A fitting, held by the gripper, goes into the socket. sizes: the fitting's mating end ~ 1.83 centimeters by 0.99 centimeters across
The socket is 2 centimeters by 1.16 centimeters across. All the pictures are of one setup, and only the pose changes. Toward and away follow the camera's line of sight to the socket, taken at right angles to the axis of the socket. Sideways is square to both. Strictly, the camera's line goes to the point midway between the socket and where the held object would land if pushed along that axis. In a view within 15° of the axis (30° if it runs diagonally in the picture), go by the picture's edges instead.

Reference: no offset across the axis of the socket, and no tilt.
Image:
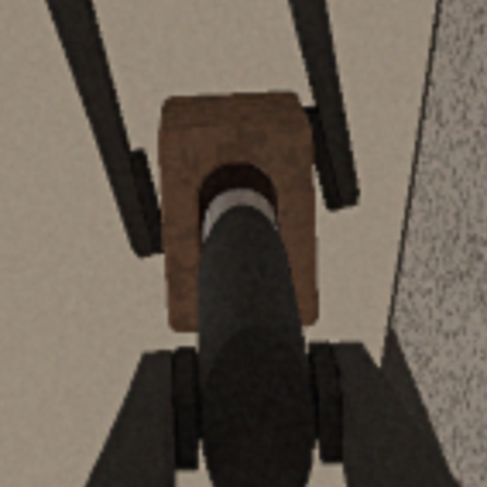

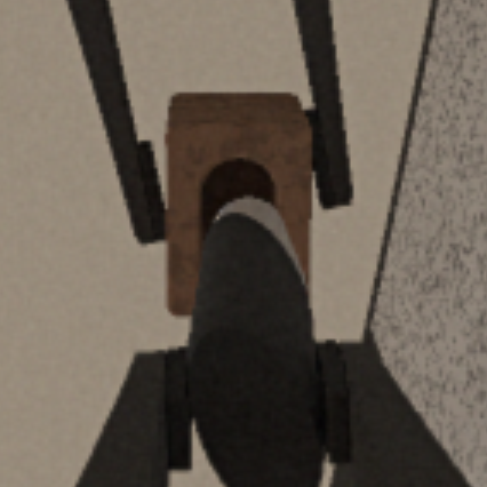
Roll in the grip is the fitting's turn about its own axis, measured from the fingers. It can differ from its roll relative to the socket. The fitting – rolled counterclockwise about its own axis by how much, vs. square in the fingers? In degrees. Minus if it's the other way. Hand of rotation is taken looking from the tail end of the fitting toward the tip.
19

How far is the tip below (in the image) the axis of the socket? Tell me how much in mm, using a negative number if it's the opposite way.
-1.1

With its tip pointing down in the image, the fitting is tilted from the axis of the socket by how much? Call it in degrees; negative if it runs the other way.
1

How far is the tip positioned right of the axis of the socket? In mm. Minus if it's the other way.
2.4

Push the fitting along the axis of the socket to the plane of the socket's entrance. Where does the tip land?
[254, 215]

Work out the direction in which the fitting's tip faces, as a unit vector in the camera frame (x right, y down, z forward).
[0.08, -0.32, 0.94]

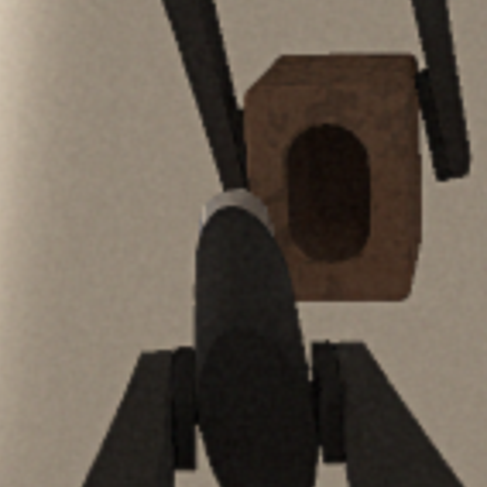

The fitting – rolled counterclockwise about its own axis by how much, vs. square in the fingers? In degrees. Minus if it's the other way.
10

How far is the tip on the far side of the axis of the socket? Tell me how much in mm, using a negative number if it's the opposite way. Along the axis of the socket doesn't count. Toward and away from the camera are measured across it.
12.4

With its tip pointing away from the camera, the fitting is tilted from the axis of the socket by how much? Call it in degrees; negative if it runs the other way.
6

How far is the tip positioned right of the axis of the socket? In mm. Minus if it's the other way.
-7.2

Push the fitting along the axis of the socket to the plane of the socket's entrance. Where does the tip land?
[242, 244]

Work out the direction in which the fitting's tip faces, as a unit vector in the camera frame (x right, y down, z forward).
[0.04, -0.34, 0.94]

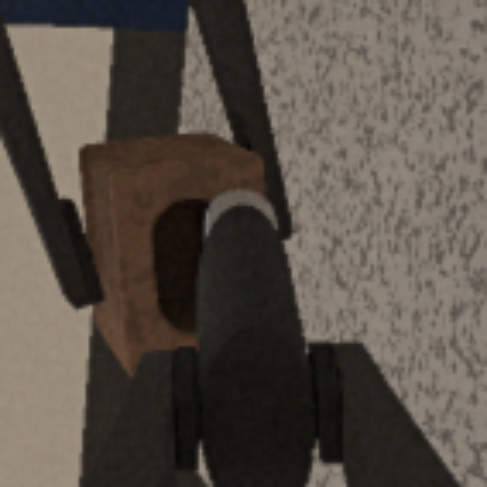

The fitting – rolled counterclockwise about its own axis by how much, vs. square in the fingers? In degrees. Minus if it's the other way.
0

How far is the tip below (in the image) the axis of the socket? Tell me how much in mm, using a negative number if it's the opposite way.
-3.9

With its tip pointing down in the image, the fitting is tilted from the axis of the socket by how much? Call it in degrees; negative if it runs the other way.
-4

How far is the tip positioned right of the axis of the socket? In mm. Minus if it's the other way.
5.4

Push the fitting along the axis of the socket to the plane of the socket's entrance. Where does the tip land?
[232, 239]

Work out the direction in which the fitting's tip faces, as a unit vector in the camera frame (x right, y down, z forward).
[0.04, -0.34, 0.94]
